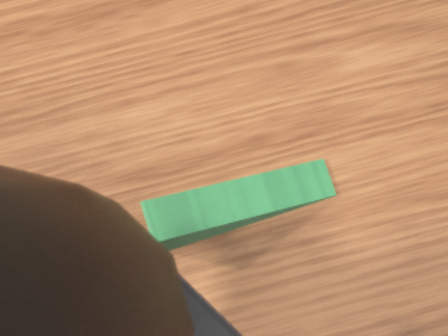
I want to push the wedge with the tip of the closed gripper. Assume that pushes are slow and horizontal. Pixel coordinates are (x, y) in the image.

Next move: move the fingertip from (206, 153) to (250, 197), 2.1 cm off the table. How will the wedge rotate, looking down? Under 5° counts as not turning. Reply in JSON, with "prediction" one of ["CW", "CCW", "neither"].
{"prediction": "CW"}
